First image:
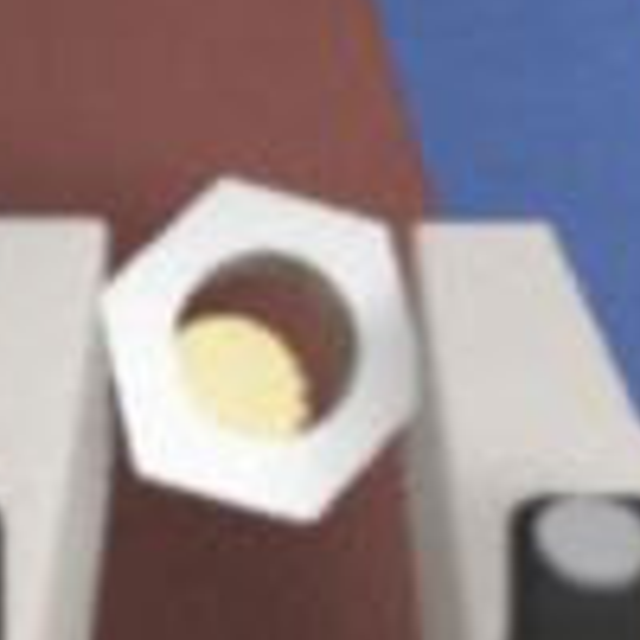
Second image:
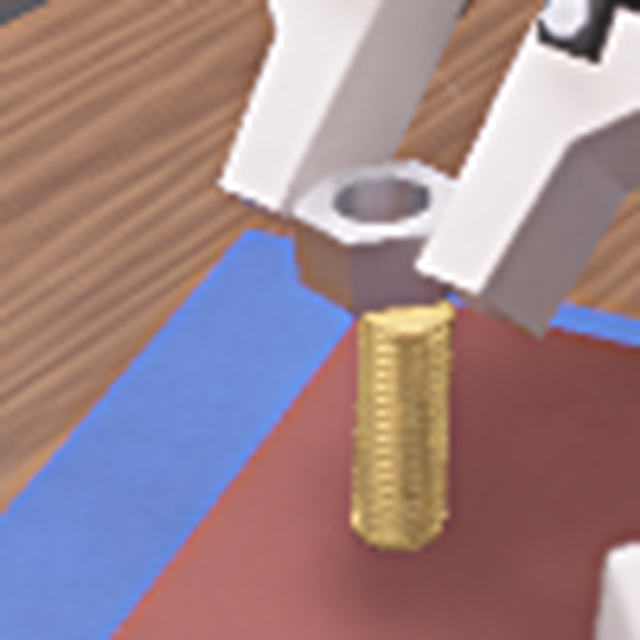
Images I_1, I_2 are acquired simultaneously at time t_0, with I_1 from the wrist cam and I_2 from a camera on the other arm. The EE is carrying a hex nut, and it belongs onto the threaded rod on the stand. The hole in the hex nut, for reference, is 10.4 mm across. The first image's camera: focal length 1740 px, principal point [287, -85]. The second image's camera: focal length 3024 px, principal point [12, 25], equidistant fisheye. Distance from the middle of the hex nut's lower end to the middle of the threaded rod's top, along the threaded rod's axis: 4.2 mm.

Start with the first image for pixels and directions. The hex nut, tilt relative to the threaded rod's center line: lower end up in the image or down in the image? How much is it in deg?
0°
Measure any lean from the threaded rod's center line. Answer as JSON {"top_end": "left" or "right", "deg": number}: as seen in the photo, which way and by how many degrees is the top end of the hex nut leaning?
{"top_end": "right", "deg": 6}
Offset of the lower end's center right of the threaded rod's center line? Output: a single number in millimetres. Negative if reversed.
+2
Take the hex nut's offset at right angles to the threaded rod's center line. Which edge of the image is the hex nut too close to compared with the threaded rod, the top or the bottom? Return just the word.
top
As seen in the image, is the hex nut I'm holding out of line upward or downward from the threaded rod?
upward
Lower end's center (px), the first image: [249, 362]
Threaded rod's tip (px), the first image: [223, 396]
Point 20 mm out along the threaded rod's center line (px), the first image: [216, 355]
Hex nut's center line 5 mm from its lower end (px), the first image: [258, 352]
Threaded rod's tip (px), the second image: [406, 307]
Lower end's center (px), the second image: [387, 274]
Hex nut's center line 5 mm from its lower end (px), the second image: [384, 231]
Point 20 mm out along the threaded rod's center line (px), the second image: [413, 139]
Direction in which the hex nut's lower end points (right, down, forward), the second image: [0.12, 0.91, 0.39]
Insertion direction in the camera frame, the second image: [0.03, 0.89, 0.46]
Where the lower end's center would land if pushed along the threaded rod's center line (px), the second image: [386, 308]
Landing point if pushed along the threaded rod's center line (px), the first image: [249, 370]
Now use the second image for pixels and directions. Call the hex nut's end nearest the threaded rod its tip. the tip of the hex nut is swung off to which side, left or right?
right
